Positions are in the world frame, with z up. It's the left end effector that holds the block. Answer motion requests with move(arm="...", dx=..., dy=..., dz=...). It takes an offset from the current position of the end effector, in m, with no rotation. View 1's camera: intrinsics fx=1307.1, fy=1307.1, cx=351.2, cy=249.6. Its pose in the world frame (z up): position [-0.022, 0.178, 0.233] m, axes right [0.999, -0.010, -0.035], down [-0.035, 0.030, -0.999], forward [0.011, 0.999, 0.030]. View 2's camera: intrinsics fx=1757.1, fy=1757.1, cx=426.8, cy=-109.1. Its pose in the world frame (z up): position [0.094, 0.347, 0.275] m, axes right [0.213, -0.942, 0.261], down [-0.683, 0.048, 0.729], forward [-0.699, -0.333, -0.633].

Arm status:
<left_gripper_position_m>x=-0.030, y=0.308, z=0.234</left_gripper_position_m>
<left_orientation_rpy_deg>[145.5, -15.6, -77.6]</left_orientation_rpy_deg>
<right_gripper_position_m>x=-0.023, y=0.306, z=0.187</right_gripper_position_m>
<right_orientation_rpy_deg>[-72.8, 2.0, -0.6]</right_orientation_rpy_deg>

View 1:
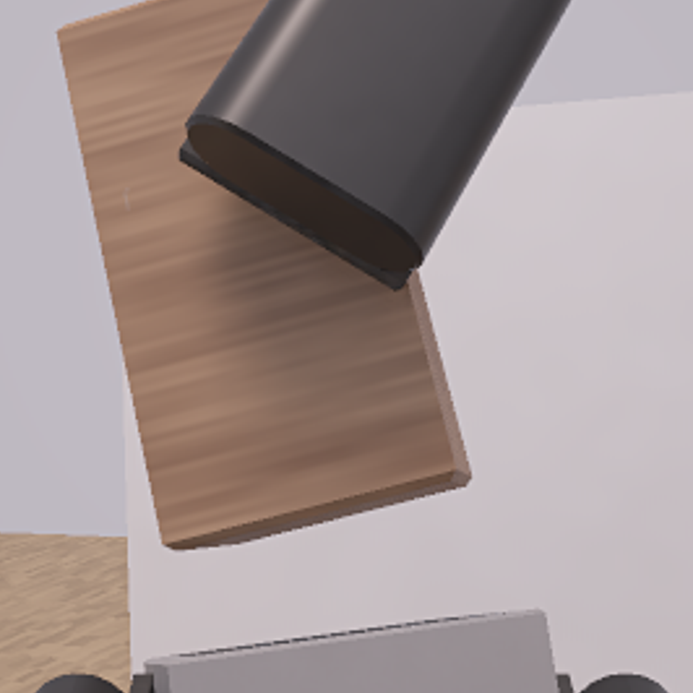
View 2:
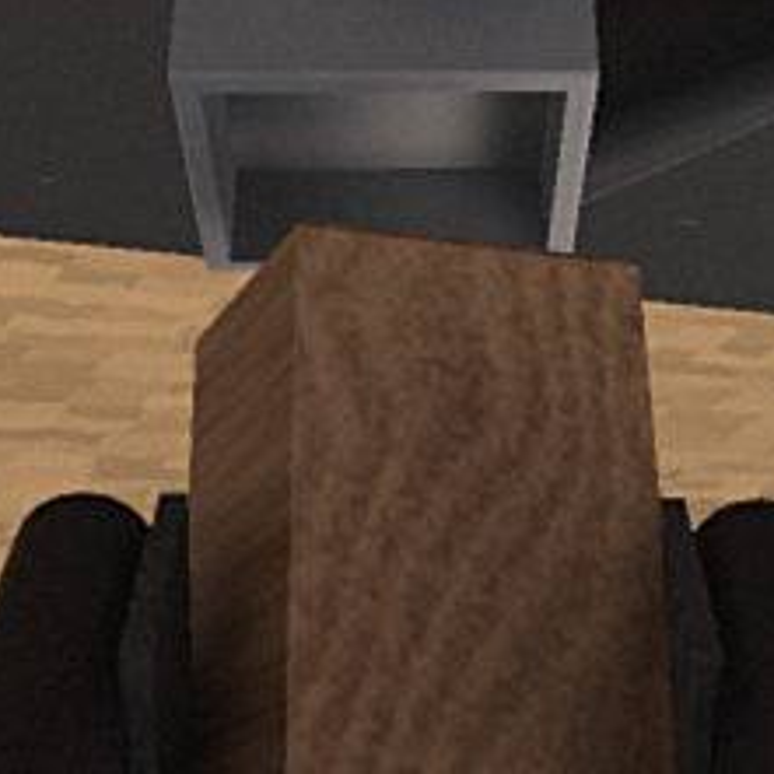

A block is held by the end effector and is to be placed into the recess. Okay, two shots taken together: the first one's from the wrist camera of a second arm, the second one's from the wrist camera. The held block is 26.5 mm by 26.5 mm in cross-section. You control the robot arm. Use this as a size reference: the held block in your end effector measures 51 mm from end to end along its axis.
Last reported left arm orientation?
[145.5, -15.6, -77.6]

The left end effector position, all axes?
x=-0.030, y=0.308, z=0.234
